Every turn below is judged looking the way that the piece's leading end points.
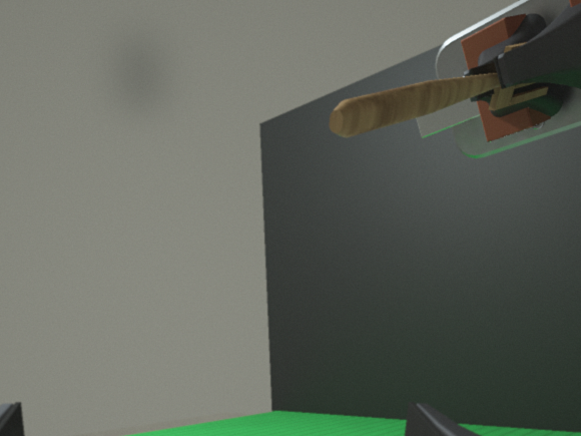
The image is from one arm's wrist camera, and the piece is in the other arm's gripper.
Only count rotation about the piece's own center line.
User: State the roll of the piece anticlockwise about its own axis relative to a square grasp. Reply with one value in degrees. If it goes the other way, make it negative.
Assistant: 30
